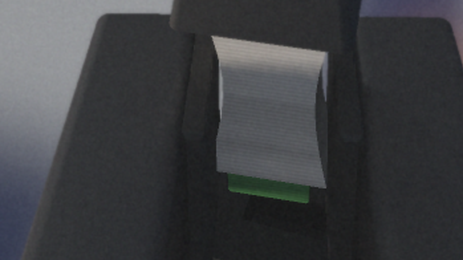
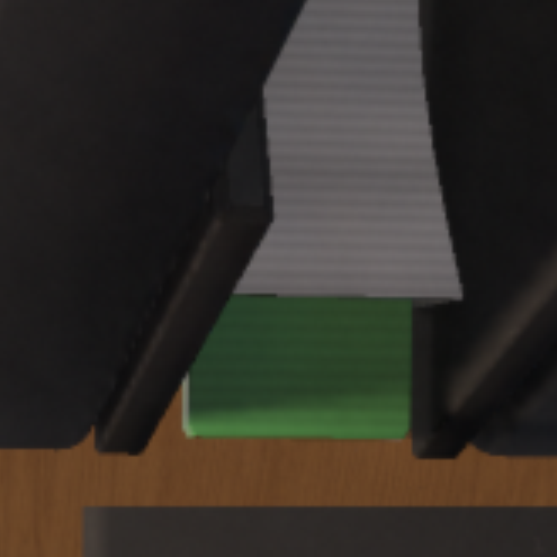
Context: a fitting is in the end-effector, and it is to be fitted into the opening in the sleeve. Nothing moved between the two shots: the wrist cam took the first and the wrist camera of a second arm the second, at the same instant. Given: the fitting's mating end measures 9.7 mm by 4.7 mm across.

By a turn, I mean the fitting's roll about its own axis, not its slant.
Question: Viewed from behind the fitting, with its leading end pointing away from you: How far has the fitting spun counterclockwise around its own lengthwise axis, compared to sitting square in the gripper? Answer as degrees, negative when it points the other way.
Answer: -10

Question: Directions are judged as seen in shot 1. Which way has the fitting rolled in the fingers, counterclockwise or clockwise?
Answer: clockwise
